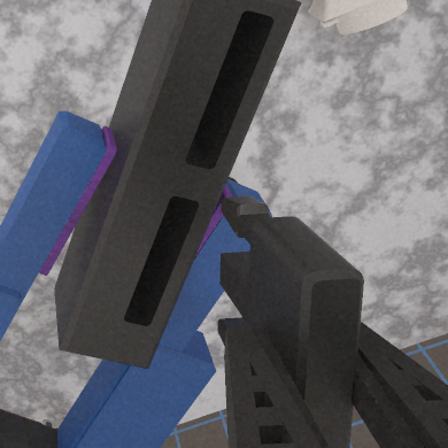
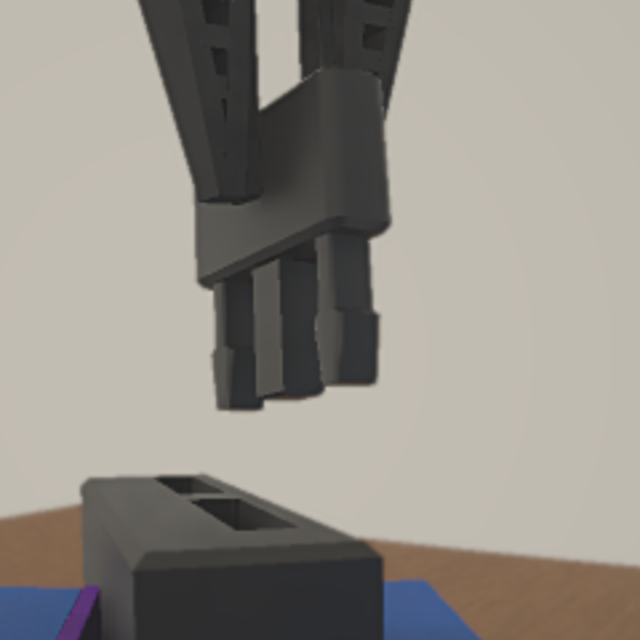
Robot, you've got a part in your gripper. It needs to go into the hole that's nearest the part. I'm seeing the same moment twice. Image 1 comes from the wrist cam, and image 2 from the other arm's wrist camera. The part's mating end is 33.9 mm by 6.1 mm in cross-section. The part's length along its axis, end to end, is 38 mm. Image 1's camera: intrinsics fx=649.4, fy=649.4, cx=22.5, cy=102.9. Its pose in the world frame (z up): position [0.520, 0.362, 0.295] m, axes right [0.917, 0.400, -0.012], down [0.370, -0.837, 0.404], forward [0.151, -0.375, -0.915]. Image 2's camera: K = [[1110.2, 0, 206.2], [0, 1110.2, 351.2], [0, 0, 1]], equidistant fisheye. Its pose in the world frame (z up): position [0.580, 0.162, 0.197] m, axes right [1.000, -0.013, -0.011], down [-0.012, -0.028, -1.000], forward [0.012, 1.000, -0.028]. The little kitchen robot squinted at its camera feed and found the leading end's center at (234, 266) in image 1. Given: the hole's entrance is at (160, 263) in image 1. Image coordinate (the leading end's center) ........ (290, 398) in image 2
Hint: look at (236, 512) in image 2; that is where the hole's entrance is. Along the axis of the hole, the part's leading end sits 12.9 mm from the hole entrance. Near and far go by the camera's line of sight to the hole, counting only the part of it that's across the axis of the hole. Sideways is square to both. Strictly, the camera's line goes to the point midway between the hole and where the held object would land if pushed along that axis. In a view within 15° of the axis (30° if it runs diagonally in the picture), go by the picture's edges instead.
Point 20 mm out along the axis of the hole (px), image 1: (180, 321)
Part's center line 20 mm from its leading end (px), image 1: (276, 321)
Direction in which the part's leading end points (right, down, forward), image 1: [-0.05, -0.23, 0.97]
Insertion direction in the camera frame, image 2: [0.02, 1.00, -0.04]
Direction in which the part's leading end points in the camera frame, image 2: [0.03, 0.99, -0.16]
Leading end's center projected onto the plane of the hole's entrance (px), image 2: (293, 500)
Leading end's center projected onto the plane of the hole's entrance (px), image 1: (216, 232)

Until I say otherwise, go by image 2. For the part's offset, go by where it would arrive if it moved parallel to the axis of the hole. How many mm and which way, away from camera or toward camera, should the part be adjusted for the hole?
13 mm toward the camera.

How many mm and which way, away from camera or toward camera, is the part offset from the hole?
13 mm away from the camera.

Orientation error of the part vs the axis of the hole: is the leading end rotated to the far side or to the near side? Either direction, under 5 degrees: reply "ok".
Near side

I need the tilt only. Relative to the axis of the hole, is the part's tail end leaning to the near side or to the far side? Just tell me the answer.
Far side

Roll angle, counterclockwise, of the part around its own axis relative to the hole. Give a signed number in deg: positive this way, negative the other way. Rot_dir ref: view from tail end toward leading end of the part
17.4

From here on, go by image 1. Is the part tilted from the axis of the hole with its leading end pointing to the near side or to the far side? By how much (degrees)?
4.8 degrees to the far side

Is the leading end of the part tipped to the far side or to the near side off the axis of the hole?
Far side
